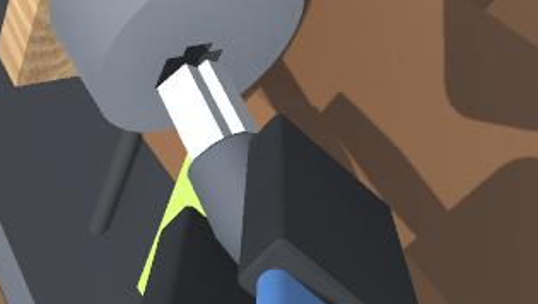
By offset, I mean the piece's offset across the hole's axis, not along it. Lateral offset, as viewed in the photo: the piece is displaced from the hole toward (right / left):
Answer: Left
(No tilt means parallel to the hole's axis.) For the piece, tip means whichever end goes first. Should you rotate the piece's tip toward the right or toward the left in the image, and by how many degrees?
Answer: Toward the left, 7°
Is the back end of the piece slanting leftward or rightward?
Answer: It slants leftward.
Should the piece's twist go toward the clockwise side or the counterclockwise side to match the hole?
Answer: counterclockwise
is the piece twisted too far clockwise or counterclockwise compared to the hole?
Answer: clockwise
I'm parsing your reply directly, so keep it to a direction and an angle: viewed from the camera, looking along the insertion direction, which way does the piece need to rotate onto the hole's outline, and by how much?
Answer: counterclockwise 27°
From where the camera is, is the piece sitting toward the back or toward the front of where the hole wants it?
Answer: front
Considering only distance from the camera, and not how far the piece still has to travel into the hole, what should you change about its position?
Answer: Move it farther from the camera
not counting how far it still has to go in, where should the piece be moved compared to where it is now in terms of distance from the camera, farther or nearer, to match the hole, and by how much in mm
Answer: farther, 5 mm
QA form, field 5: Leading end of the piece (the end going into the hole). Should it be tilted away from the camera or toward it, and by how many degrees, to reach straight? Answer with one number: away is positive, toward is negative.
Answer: 3°
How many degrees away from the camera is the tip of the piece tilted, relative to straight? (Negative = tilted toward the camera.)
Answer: -3°
